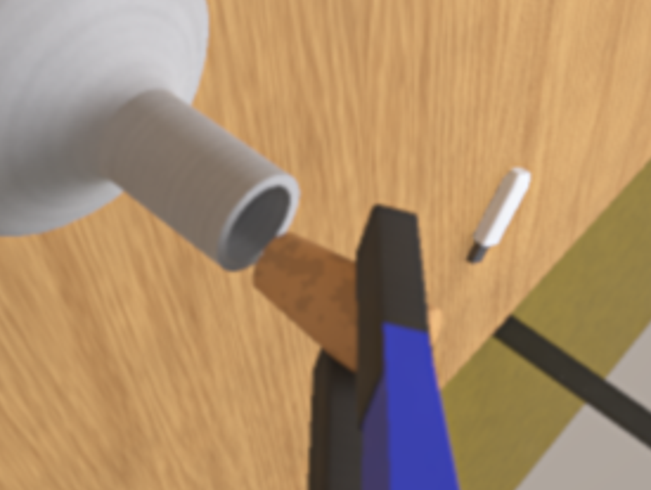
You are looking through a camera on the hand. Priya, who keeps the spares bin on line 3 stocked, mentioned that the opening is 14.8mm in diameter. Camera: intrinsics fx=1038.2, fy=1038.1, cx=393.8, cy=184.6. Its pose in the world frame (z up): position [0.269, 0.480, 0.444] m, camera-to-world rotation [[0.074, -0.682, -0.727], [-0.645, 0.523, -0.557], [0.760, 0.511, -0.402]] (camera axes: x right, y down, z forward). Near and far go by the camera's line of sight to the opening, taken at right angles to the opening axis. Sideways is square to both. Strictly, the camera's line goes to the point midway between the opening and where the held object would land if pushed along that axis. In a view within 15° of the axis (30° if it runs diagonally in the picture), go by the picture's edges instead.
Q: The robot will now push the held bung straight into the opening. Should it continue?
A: No. Swing the held bung's rear end 3° toward the bottom of the picture, pivoting on its tip. Move the held bung 0.32 cm toward the top of the picture and 0.31 cm to the near side. Then guide it straight in.

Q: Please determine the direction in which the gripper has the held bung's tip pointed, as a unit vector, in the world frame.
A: [-0.02, 0.05, -1.00]

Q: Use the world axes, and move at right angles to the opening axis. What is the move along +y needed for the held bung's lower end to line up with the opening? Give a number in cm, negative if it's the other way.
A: -0.13

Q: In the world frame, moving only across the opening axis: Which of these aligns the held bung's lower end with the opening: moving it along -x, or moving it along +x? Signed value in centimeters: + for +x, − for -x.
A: 0.43

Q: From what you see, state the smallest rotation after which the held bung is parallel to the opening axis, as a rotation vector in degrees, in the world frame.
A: [-3, -1, 0]

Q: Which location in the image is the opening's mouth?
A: (259, 224)

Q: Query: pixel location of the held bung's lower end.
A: (274, 260)

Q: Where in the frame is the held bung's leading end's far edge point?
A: (286, 269)

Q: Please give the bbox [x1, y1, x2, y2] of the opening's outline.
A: [225, 185, 291, 262]

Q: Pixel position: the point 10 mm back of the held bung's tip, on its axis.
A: (322, 291)

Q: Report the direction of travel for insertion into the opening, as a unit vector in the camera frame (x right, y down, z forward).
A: [-0.76, -0.51, 0.40]

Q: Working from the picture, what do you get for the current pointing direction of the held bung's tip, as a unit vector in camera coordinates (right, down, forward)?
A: [-0.79, -0.47, 0.39]

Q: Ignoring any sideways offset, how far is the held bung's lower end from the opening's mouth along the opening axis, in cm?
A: 0.47 cm

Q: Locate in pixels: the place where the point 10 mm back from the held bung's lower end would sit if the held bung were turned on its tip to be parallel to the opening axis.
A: (319, 294)

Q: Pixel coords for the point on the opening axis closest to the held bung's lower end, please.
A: (280, 239)

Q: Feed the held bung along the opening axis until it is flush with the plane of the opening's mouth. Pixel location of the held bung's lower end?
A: (254, 245)
